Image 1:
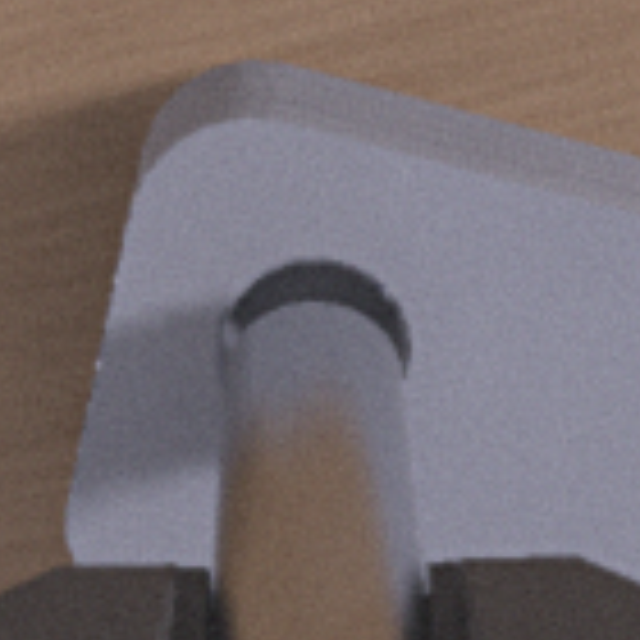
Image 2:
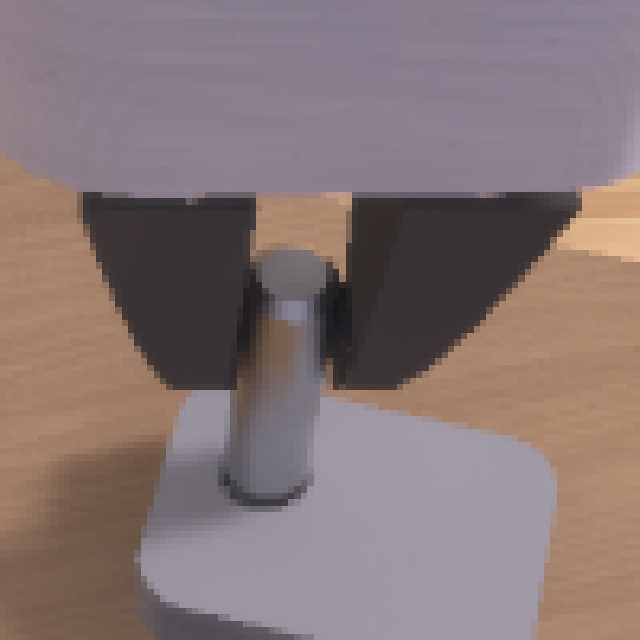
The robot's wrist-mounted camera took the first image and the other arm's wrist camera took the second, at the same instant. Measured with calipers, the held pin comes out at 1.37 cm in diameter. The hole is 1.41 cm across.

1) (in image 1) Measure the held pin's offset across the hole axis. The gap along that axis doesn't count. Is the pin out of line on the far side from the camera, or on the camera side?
On the far side from the camera, 1 mm.
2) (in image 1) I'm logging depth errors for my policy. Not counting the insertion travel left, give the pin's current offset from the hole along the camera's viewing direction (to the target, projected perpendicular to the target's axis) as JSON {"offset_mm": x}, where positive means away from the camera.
{"offset_mm": 1}
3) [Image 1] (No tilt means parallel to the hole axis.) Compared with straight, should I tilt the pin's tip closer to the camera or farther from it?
Farther from the camera.
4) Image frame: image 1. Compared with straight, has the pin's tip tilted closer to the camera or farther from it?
Closer to the camera.
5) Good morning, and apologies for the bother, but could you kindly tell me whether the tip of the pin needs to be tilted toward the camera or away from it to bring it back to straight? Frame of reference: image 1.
Away
